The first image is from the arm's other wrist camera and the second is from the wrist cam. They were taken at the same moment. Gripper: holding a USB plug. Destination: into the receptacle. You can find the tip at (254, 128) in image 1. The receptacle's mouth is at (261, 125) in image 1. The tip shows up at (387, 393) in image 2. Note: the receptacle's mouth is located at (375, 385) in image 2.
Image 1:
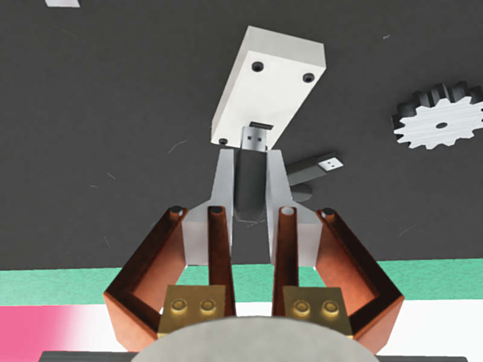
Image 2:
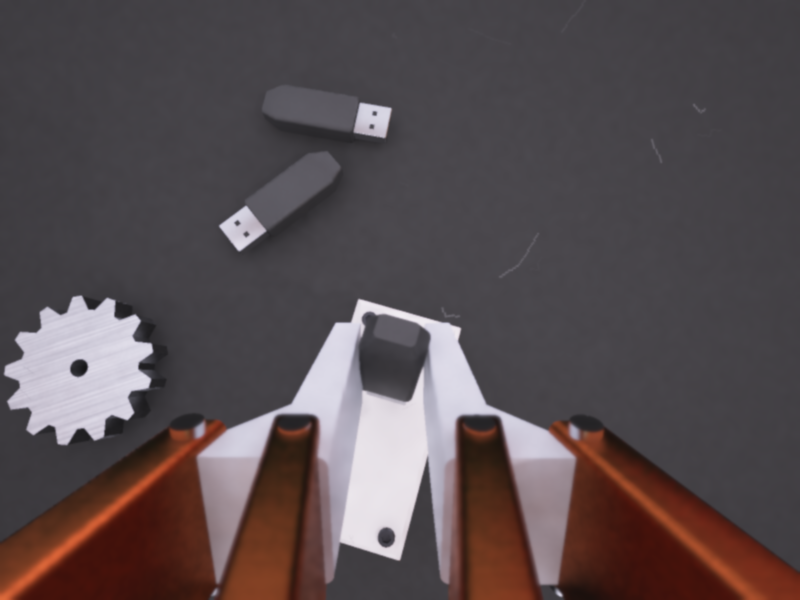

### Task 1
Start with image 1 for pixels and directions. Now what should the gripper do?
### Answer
Tilt the USB plug's rear end 4.6° to the right and 17.2° nearer to the camera, pivoting on its tip. Shift the USB plug 3.7 mm to the right and 2.2 mm further from the camera. Then guide it straight in.

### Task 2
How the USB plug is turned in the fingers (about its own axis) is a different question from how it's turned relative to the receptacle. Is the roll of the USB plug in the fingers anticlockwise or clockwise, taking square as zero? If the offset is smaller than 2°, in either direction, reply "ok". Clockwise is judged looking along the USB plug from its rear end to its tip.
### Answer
clockwise
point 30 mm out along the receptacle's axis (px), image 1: (262, 178)
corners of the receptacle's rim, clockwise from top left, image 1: (251, 121), (274, 125), (271, 130), (248, 126)
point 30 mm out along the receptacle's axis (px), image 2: (368, 386)
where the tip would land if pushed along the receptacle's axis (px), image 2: (387, 392)
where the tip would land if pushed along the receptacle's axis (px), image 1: (254, 123)

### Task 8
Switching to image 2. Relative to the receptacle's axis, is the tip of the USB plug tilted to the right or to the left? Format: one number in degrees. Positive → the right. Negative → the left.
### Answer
-3.8

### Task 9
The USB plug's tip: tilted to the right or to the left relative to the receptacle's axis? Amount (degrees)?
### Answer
3.8° left
